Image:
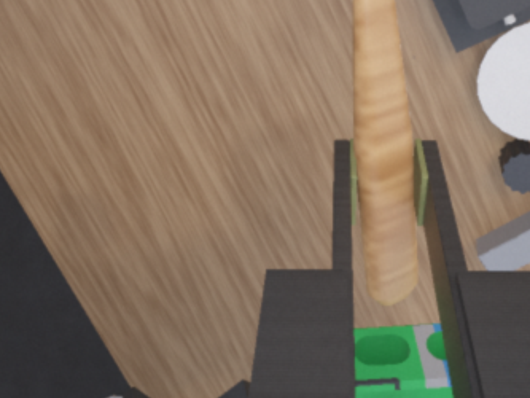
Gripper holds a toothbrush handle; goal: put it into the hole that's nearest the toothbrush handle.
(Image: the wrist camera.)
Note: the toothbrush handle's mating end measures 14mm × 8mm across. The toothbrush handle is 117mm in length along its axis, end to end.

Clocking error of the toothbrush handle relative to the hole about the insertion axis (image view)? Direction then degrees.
CCW 24.3 deg
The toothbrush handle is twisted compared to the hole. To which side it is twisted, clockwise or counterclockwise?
Counterclockwise
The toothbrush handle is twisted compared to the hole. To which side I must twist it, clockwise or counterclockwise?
Clockwise
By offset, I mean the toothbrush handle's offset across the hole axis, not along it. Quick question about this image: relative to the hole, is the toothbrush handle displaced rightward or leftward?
It's displaced rightward.
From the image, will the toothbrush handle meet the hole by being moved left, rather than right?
Yes
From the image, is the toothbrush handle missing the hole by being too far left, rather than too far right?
No
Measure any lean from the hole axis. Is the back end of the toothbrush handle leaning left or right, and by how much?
Left, 6.8°
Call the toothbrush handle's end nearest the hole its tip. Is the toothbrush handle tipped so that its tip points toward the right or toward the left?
Its tip points toward the right.
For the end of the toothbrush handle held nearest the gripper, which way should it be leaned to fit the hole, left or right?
right
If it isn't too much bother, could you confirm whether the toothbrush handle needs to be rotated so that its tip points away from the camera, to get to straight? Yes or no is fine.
Yes
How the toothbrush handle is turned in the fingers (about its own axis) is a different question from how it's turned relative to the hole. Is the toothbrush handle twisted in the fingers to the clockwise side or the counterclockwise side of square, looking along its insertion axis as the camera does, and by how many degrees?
the counterclockwise side, 29.4 degrees
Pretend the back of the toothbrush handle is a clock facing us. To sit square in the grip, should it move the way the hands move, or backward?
It should move the way the hands move, 29.4°.
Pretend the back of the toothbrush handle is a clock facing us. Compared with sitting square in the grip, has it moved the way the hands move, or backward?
It has moved backward, 29.4°.
